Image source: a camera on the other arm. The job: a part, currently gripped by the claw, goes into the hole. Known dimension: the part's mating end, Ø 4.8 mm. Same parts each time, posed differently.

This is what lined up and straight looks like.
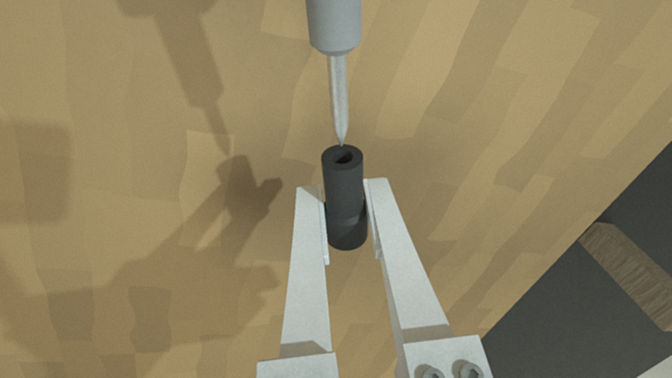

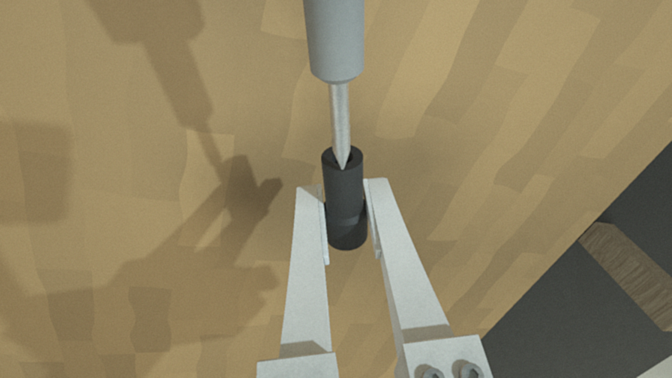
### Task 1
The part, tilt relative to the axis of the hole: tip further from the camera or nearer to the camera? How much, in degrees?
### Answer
1 degree further
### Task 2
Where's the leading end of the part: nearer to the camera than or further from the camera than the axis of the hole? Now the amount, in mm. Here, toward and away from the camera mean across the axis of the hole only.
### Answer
6.6 mm nearer
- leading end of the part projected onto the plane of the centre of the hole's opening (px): (342, 171)
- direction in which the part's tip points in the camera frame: [0.04, 0.71, 0.71]
